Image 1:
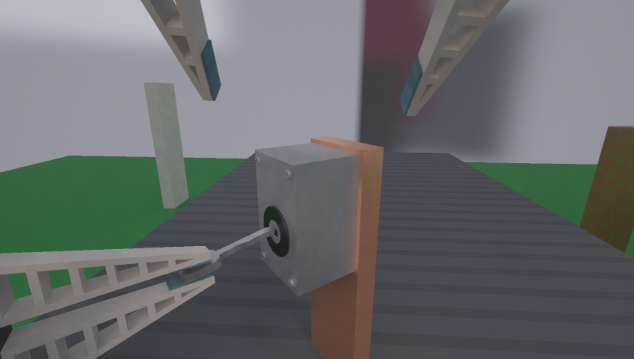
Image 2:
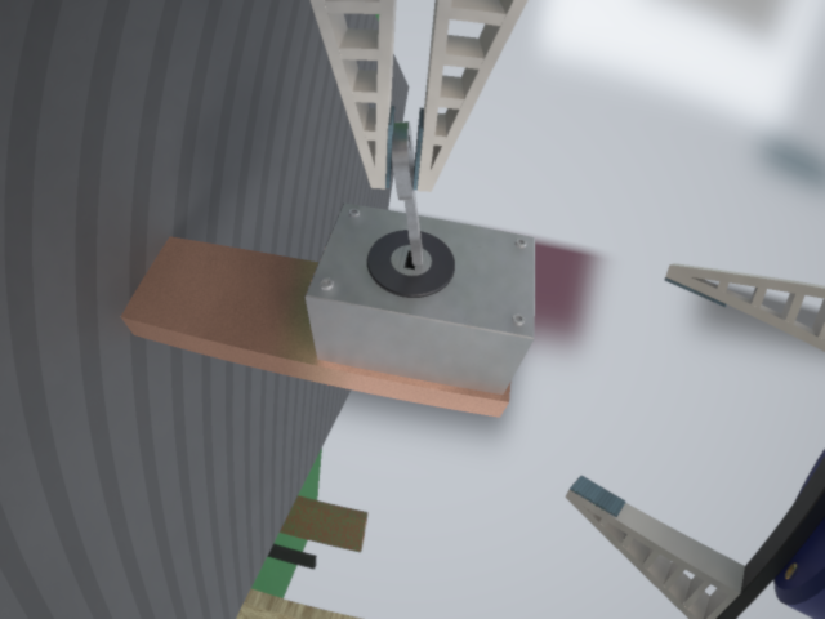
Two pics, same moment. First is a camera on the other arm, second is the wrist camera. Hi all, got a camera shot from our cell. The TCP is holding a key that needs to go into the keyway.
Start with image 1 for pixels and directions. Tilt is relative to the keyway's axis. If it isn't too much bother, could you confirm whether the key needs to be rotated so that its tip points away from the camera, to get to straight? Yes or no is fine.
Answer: Yes
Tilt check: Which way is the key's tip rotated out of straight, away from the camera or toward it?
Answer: The tip is rotated 3.2° toward the camera.
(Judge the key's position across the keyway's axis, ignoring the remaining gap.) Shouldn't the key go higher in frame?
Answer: No
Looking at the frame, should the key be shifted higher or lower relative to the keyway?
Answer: Lower
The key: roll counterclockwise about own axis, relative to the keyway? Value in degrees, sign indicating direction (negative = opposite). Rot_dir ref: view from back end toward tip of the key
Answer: 8.5
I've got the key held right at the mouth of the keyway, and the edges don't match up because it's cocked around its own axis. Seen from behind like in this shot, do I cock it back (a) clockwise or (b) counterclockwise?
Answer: a
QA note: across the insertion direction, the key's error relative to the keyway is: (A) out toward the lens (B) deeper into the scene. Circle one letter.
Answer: A
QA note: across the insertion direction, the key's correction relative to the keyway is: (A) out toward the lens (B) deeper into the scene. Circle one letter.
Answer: B
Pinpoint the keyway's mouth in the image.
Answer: (274, 231)
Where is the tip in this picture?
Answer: (273, 229)
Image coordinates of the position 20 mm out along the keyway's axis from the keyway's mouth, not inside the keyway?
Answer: (239, 242)
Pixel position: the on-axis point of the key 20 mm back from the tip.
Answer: (239, 245)
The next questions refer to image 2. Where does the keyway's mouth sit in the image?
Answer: (411, 260)
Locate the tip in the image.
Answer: (418, 262)
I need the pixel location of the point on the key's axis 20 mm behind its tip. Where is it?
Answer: (412, 216)
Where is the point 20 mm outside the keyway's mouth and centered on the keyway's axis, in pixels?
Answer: (416, 214)
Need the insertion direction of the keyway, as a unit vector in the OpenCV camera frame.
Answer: [-0.07, 0.60, 0.80]
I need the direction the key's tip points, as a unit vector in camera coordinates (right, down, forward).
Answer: [0.10, 0.60, 0.80]
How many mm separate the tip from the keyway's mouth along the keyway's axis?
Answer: 1 mm
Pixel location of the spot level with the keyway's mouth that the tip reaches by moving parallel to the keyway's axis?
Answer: (418, 265)
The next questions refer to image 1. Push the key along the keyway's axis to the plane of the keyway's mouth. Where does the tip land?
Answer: (275, 228)
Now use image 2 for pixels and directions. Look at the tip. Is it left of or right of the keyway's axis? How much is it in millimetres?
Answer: 2 mm right
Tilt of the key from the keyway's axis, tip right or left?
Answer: right
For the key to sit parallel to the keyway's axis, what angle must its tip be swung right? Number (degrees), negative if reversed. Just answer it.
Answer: -9.8
